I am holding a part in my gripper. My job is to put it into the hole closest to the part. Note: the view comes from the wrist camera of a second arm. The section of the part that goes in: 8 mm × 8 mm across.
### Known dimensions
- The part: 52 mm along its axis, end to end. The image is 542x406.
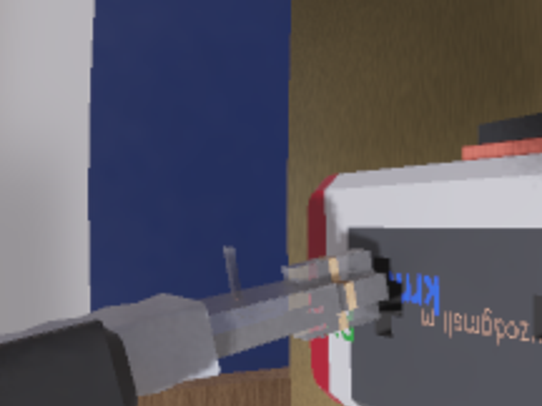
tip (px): x=368, y=283
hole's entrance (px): x=382, y=297
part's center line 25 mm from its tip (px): x=167, y=338
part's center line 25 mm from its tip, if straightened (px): x=155, y=294
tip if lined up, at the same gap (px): x=369, y=297
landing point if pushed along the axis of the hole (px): x=381, y=282
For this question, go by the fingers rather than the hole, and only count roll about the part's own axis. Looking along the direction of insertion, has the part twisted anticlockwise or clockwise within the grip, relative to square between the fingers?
clockwise
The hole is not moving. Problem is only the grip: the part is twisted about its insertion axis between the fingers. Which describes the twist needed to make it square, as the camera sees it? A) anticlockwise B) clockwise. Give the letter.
A
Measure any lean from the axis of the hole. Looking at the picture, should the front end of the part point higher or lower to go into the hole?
lower
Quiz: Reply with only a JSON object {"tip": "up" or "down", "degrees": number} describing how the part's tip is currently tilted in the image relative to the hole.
{"tip": "up", "degrees": 10.3}
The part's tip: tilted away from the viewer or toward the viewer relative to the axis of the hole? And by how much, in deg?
away, 4.4 degrees
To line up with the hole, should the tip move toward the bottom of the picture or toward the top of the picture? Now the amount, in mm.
down, 2 mm
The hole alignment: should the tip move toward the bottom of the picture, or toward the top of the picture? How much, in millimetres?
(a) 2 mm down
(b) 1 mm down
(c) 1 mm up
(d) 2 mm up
a
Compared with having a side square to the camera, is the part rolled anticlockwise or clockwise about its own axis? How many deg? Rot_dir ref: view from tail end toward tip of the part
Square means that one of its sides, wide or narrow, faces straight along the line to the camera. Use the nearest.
clockwise, 11.9 degrees
